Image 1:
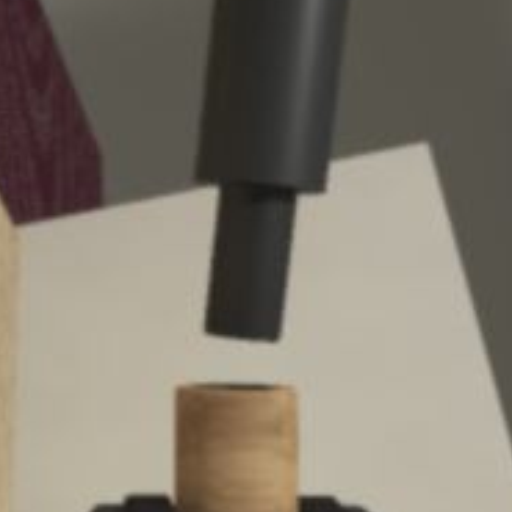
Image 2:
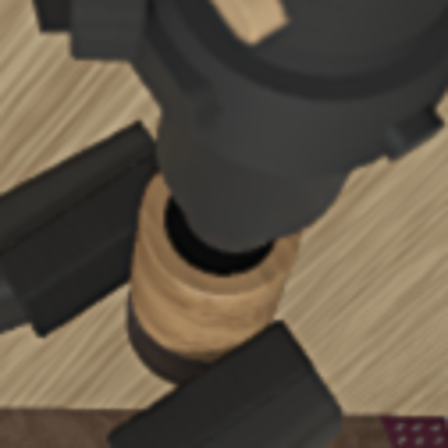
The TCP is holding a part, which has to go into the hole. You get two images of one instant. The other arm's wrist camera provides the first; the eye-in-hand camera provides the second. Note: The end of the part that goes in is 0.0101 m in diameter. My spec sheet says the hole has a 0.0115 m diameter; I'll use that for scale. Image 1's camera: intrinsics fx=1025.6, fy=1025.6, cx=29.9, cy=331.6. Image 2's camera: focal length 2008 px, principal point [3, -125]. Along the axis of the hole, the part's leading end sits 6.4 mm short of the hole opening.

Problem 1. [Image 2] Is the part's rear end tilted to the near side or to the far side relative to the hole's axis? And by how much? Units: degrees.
6.4° to the near side
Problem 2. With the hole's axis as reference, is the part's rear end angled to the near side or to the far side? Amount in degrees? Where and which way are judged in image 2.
6.4° to the near side
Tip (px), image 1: [241, 337]
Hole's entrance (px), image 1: [236, 386]
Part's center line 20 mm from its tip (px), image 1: [259, 183]
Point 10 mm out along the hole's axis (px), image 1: [237, 310]
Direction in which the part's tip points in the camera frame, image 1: [-0.10, 0.99, 0.09]
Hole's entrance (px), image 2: [221, 220]
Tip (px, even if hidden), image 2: [233, 201]
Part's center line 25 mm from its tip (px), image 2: [259, 127]
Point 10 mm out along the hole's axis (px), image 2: [230, 183]
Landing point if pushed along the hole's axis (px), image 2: [227, 224]
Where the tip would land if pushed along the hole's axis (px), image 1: [240, 386]
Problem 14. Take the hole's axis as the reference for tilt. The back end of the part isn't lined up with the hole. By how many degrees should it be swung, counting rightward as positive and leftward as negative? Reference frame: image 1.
-5.8°
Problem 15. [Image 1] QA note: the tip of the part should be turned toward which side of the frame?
Right
